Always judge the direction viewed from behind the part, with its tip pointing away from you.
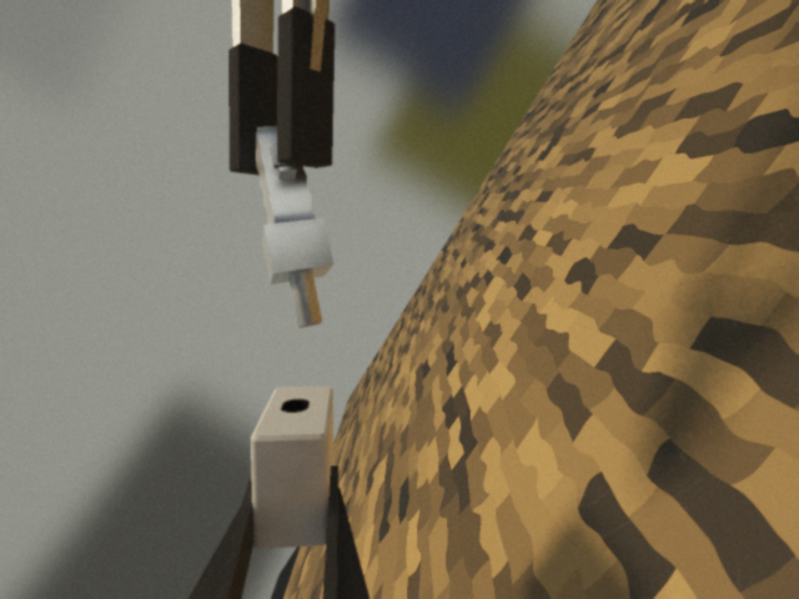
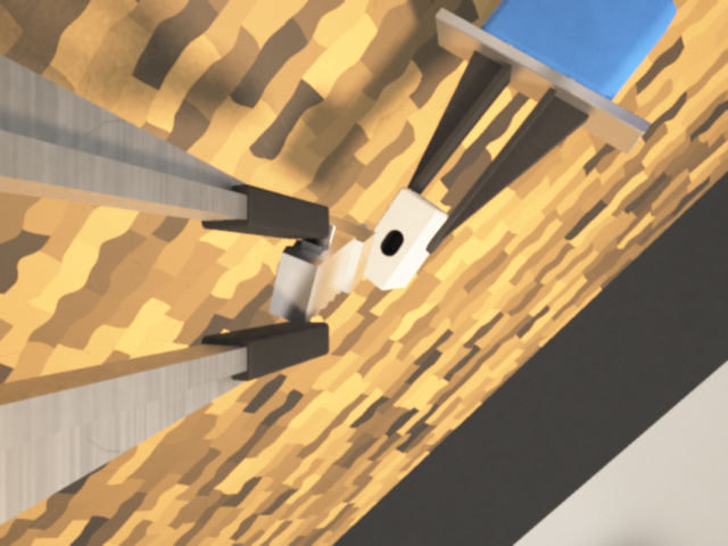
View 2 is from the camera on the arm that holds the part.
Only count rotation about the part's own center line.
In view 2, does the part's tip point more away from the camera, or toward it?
away

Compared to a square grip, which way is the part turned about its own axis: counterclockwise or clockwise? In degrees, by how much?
clockwise, 22.4 deg
